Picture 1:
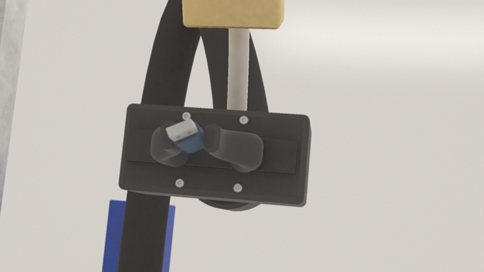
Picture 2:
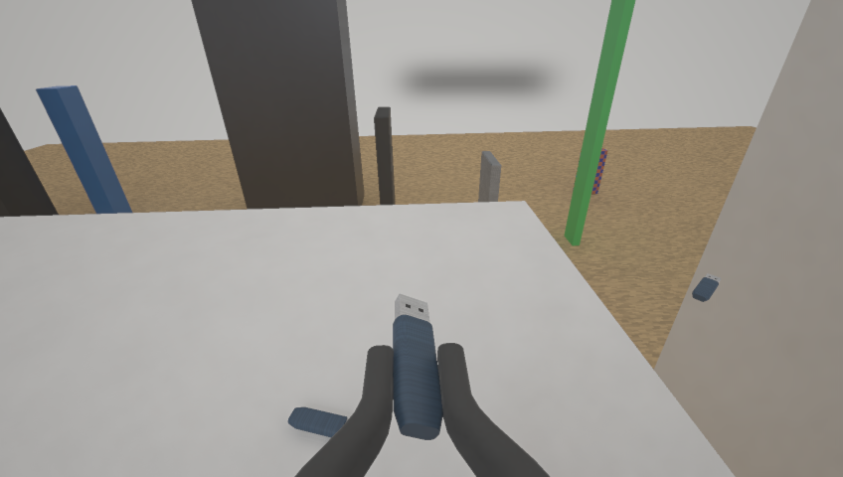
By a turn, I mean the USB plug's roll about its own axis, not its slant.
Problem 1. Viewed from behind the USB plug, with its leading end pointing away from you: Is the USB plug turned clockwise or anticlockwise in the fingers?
clockwise
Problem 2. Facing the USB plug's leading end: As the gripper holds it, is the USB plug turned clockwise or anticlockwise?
anticlockwise
